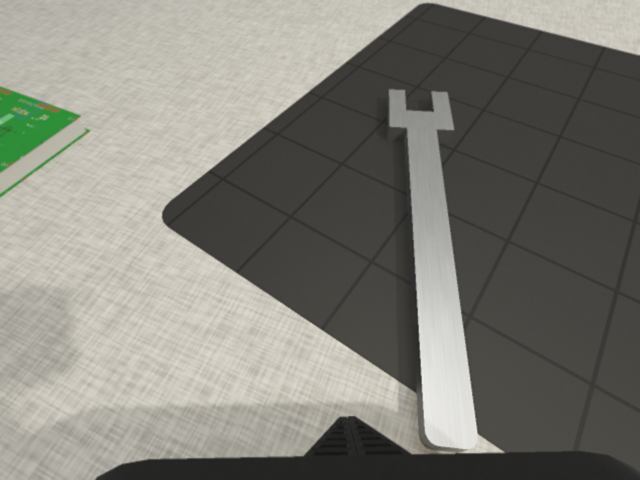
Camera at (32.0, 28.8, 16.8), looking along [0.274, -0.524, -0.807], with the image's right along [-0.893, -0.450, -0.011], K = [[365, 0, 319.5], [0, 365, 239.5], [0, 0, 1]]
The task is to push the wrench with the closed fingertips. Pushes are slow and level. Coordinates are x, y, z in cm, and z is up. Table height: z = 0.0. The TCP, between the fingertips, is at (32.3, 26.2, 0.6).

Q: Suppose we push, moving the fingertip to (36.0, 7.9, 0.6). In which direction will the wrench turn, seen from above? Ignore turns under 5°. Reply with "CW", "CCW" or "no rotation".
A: no rotation
